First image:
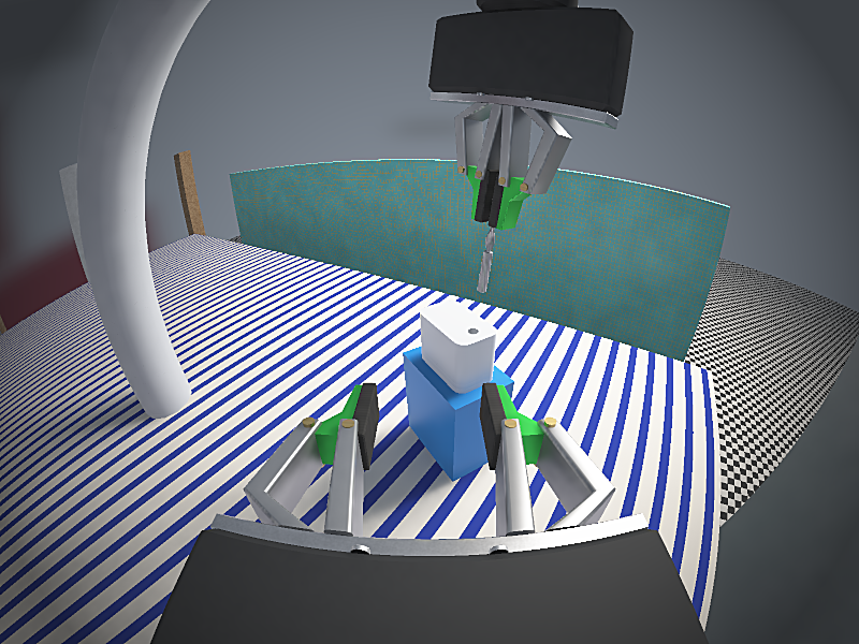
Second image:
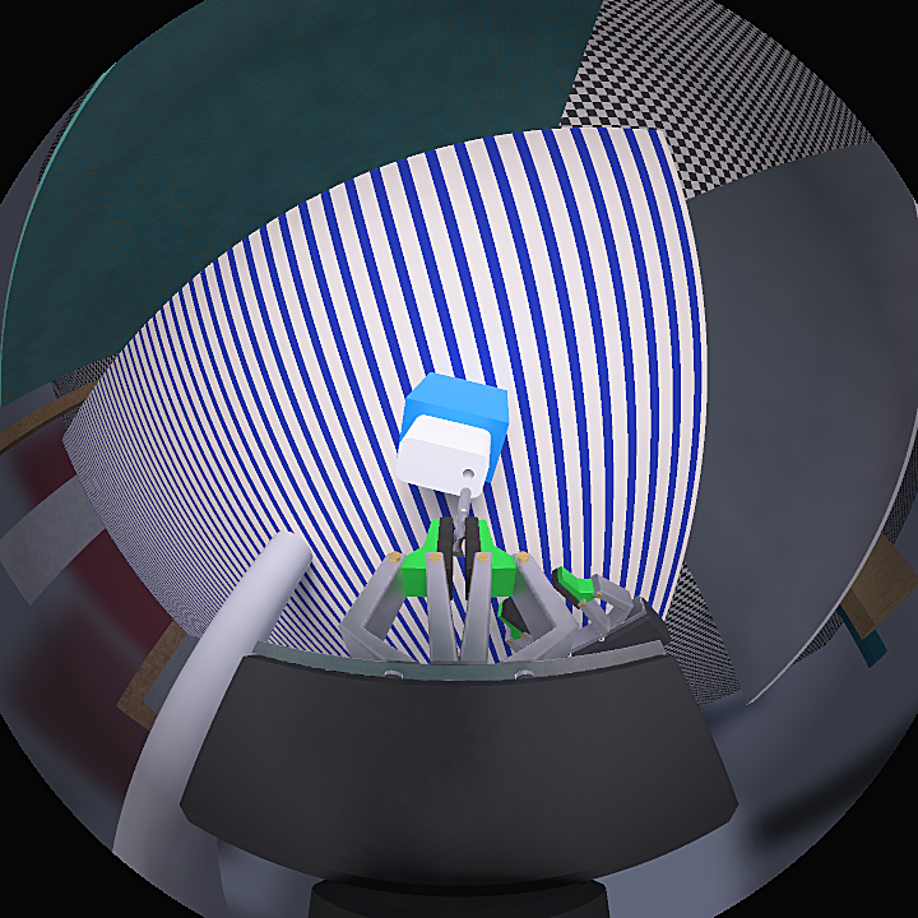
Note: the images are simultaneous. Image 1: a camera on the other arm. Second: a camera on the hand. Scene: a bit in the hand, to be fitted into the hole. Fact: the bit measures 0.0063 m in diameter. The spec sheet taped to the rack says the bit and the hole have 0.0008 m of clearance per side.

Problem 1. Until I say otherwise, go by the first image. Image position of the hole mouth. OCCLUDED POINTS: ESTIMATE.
[473, 331]
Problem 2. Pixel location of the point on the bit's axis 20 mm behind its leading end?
[486, 263]
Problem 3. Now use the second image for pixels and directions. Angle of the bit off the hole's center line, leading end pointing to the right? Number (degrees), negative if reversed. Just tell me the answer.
-1
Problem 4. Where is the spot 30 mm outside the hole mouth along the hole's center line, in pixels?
[463, 499]
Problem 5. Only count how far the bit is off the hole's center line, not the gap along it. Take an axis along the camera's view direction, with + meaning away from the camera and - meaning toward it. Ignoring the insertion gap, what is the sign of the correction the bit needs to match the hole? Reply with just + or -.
+
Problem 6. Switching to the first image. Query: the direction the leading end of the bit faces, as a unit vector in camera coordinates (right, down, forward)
[-0.11, 0.89, 0.45]
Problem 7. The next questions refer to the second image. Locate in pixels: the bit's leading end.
[465, 491]
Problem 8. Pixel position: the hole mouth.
[468, 474]
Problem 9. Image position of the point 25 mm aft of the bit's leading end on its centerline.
[463, 511]
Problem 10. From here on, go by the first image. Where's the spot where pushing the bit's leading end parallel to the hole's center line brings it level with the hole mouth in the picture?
[479, 329]
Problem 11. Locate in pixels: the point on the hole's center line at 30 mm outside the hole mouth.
[474, 293]
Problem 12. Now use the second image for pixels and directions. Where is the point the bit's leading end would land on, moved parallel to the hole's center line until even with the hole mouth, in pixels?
[470, 467]
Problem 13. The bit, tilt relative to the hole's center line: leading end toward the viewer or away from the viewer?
away
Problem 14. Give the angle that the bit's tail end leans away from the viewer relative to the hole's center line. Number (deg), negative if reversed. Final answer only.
-9
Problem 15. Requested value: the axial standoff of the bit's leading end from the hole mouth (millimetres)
30
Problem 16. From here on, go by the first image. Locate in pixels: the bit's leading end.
[481, 291]
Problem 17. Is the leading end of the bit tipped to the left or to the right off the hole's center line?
left
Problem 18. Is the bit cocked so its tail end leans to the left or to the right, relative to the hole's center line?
right
